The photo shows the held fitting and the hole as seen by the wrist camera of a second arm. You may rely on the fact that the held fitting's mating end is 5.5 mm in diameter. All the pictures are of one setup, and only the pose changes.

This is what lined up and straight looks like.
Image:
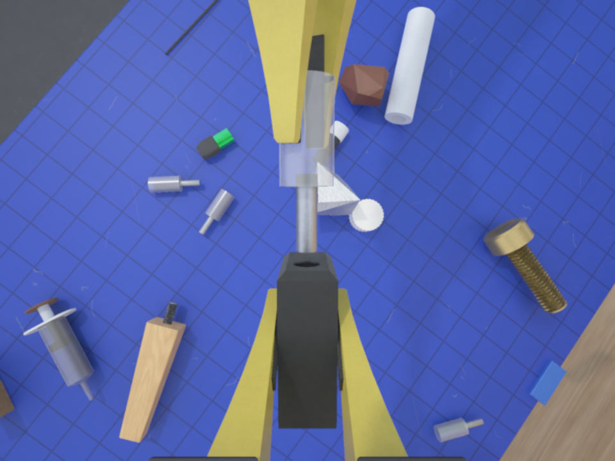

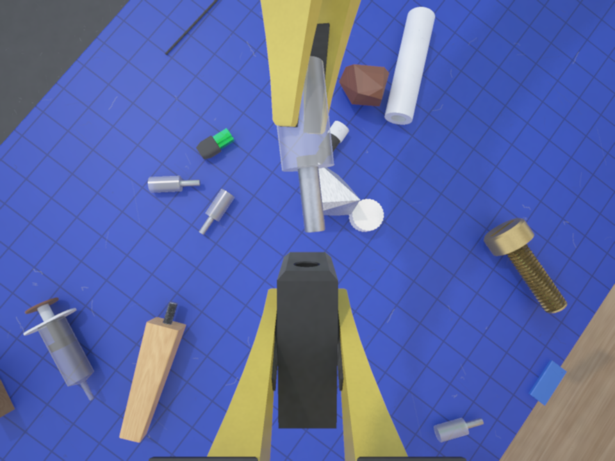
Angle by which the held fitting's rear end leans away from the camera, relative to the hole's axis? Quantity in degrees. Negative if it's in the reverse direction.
3
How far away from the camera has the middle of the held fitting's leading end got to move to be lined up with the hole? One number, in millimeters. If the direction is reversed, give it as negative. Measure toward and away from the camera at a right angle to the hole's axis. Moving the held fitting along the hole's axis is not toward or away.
-3
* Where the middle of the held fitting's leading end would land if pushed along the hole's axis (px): (315, 261)

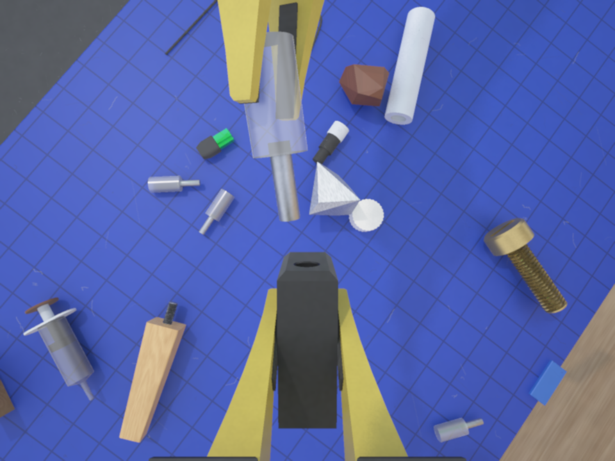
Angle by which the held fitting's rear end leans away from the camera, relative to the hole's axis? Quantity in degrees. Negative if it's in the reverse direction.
-7
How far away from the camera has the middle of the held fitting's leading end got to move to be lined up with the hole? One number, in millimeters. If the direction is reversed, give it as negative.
-2
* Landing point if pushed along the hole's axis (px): (290, 262)

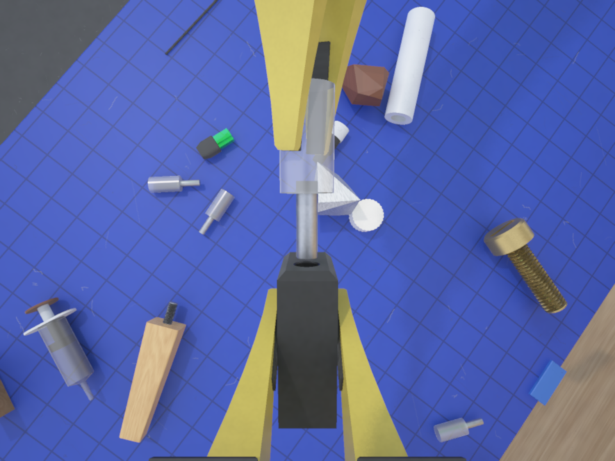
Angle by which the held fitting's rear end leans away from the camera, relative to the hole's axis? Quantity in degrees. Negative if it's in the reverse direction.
0
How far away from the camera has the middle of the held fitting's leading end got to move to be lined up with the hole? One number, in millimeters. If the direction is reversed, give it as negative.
0
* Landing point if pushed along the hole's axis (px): (306, 264)

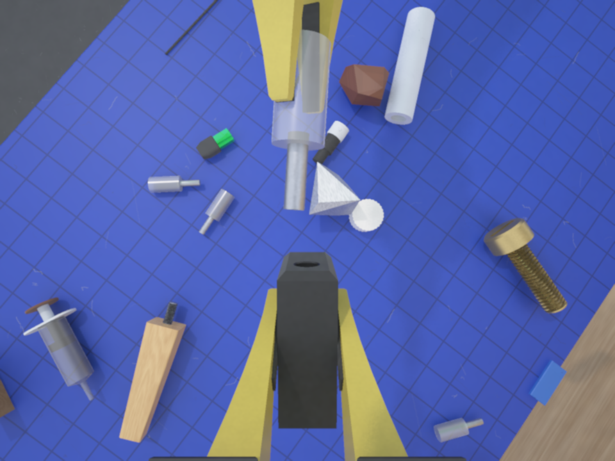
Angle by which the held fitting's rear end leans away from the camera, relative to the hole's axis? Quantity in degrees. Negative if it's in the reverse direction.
6
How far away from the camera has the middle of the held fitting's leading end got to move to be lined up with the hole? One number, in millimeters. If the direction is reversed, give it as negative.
-2
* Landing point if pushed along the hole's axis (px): (294, 262)

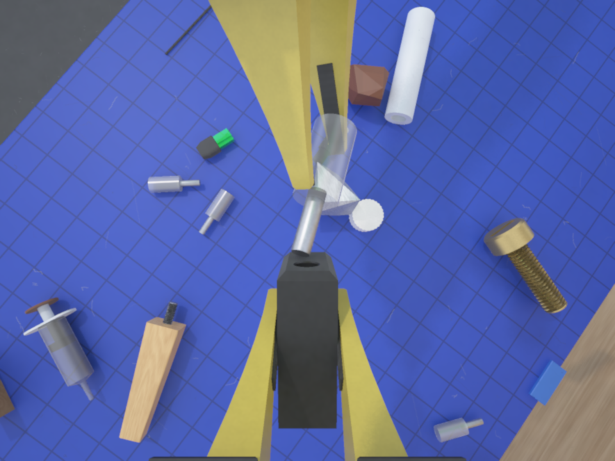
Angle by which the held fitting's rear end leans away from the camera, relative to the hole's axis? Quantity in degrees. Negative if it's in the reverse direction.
28
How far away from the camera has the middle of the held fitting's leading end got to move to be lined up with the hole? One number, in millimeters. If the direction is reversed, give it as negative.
-7
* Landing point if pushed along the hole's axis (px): (300, 258)

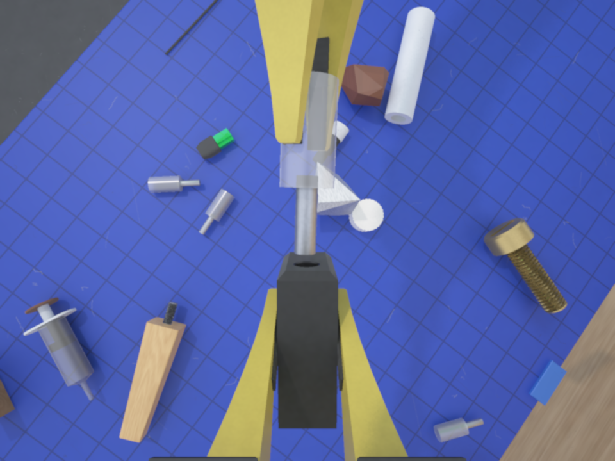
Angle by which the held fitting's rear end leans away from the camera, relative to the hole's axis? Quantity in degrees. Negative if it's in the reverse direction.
1
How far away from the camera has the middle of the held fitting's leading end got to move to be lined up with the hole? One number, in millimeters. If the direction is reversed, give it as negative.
1
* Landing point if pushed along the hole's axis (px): (304, 265)

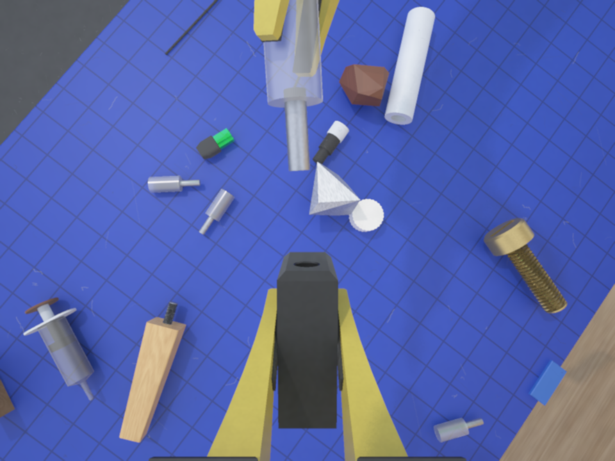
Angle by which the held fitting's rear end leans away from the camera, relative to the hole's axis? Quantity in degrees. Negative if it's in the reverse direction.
0
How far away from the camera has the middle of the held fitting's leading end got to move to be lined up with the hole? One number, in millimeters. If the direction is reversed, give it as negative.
-1
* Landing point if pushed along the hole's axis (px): (299, 263)
